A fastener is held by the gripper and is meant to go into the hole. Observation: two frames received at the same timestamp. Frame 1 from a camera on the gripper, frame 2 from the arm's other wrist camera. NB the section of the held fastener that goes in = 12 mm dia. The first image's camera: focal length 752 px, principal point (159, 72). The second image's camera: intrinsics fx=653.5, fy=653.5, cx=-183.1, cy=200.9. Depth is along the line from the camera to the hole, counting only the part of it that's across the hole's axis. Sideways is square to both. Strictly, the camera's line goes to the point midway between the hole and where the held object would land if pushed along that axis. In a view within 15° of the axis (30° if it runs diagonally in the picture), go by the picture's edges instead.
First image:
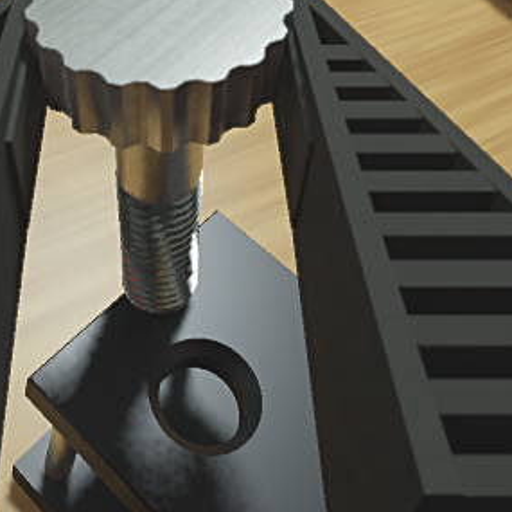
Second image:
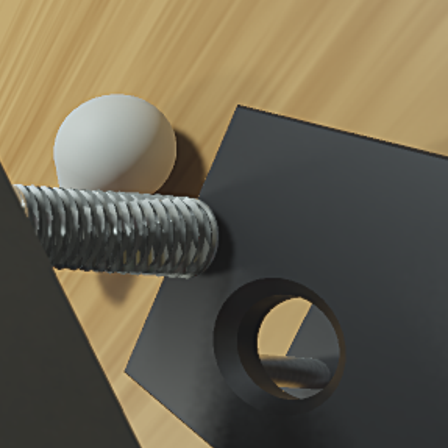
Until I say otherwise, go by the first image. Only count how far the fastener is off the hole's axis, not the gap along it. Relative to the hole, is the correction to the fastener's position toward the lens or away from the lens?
Toward the lens

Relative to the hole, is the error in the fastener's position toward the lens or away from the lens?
Away from the lens

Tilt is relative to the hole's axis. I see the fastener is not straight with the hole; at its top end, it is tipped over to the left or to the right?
It is tipped to the left.

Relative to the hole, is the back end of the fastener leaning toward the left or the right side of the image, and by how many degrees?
Toward the left side, 10 degrees
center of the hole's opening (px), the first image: (205, 393)
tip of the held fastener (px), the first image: (159, 282)
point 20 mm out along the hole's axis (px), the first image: (241, 326)
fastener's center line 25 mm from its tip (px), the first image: (159, 182)
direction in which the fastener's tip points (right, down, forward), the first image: [0.00, 0.73, 0.68]
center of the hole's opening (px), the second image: (273, 345)
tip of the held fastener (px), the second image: (191, 237)
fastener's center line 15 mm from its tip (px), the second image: (95, 231)
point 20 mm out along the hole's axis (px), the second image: (149, 333)
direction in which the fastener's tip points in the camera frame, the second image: [0.99, 0.07, 0.14]
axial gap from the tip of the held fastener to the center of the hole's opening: 1 mm
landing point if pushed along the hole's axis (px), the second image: (197, 238)
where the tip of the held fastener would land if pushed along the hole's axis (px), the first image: (157, 286)

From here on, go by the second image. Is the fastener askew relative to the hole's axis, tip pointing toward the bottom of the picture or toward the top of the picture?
up
